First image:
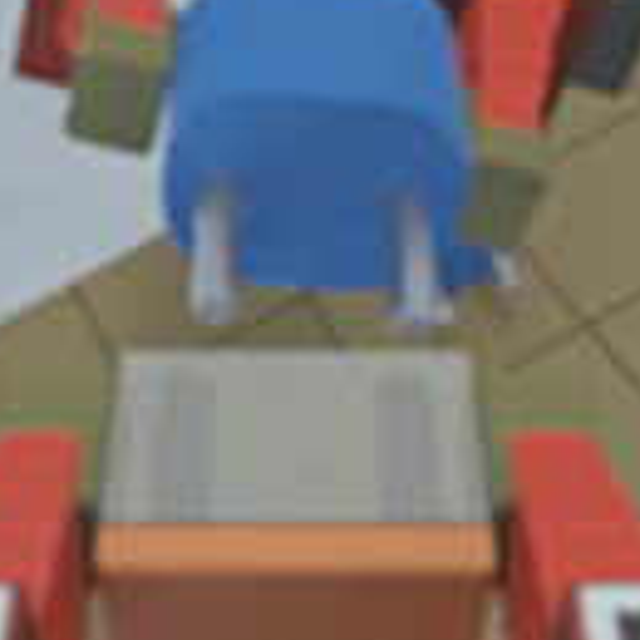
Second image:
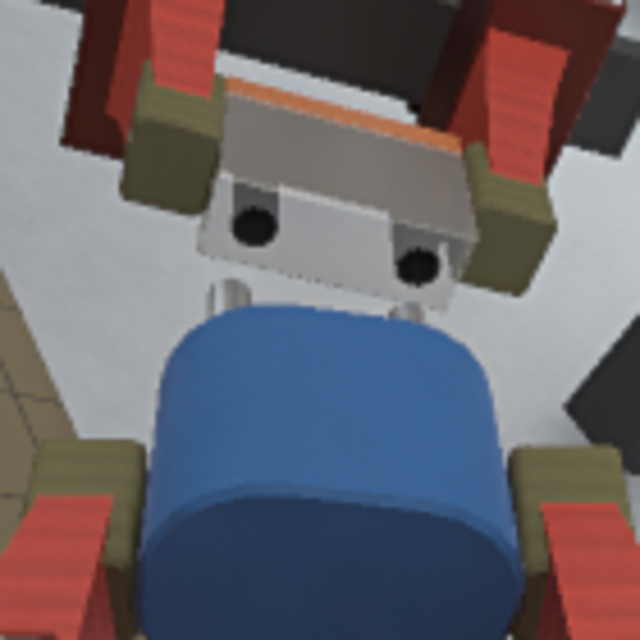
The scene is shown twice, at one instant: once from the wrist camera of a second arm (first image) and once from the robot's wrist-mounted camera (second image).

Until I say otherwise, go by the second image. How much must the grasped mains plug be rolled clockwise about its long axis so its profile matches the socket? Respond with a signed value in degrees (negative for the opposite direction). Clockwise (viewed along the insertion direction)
7
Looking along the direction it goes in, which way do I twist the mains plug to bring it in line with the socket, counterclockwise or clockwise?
Twist it 7° clockwise.
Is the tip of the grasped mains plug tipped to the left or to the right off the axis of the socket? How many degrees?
0 degrees
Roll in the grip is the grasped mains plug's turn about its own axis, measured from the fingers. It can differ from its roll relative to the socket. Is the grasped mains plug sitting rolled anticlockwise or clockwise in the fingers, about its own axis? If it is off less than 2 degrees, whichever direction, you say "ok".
Clockwise
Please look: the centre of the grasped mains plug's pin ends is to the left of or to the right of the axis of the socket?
Left
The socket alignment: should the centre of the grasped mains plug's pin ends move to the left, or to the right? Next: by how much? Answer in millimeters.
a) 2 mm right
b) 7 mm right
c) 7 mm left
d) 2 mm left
a
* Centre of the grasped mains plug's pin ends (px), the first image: (316, 319)
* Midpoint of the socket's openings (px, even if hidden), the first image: (295, 391)
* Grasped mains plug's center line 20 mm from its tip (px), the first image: (314, 189)
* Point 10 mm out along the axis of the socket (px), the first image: (295, 315)
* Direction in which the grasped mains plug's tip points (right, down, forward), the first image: [0.00, 0.73, -0.69]
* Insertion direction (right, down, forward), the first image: [0.00, 0.73, -0.69]
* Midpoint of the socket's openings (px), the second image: (337, 247)
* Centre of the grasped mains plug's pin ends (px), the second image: (319, 304)
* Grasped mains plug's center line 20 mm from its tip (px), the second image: (323, 425)
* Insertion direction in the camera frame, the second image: [-0.01, -0.68, 0.73]
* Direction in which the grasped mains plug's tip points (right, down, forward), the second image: [-0.01, -0.68, 0.73]
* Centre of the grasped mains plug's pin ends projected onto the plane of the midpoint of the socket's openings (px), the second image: (318, 250)
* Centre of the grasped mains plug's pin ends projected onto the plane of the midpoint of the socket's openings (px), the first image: (317, 398)
